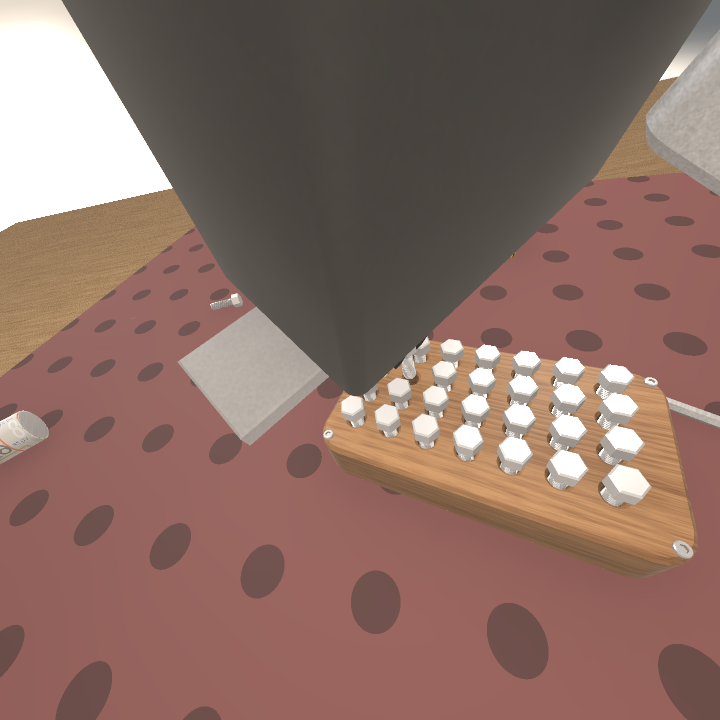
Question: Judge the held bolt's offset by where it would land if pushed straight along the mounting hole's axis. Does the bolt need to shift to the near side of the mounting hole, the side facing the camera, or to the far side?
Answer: near

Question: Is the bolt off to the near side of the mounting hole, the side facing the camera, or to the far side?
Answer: far

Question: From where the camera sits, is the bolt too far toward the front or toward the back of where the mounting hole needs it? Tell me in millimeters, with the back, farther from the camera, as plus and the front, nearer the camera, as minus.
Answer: +1.7 mm

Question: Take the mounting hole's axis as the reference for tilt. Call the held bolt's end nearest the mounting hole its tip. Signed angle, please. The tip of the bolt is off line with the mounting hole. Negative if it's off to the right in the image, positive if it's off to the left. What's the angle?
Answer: -3°
